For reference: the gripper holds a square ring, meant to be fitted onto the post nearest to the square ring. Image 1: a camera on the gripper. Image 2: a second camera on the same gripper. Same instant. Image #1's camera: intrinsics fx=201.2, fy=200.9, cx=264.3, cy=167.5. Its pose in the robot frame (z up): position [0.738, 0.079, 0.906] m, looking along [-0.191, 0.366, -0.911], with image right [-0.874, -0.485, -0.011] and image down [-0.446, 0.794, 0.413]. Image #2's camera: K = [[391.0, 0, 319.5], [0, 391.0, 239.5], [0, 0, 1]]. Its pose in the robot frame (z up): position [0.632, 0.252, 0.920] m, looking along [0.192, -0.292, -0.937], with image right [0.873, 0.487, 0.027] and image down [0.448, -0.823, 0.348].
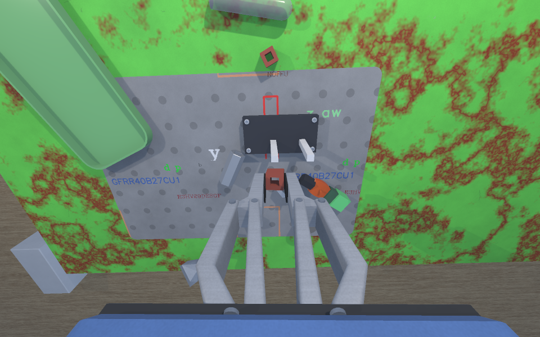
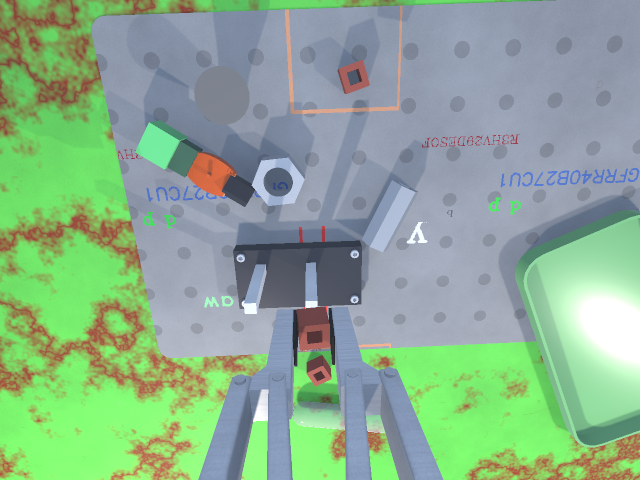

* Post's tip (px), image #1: (274, 159)
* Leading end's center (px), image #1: (275, 176)
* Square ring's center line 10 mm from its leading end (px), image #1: (275, 180)
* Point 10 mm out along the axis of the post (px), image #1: (275, 162)
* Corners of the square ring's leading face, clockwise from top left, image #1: (267, 168), (284, 168), (284, 184), (267, 184)
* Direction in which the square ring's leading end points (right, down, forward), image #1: [0.13, -0.29, 0.95]
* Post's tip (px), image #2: (311, 306)
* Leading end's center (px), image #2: (311, 319)
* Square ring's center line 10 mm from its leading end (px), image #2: (313, 331)
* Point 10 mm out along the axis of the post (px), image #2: (311, 314)
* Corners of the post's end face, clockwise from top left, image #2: (305, 301), (317, 300), (317, 311), (305, 311)
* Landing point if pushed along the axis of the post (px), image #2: (311, 295)
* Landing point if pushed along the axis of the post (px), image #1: (274, 165)
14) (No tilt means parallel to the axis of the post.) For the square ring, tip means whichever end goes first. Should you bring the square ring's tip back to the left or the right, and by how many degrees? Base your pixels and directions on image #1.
The left, 6°
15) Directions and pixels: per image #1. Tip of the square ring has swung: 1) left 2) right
2
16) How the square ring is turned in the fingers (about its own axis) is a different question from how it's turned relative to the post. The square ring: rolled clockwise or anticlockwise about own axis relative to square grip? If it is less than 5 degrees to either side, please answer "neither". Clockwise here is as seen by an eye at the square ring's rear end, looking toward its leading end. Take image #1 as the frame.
neither
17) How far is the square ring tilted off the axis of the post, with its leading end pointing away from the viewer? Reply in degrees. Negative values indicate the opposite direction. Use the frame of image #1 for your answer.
+8
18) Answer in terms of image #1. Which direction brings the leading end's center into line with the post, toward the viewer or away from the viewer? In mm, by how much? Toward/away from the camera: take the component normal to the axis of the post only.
Toward, 7 mm
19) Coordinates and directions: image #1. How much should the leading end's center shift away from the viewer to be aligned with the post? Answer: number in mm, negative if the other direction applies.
-7
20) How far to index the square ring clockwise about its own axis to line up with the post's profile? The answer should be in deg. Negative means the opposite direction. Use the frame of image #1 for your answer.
0
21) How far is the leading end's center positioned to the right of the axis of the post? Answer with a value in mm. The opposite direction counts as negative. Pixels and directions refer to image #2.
0
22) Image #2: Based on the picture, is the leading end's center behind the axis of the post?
No
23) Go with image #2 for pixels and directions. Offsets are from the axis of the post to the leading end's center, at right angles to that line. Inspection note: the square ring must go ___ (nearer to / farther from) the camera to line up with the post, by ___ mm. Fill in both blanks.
Farther from, 7 mm
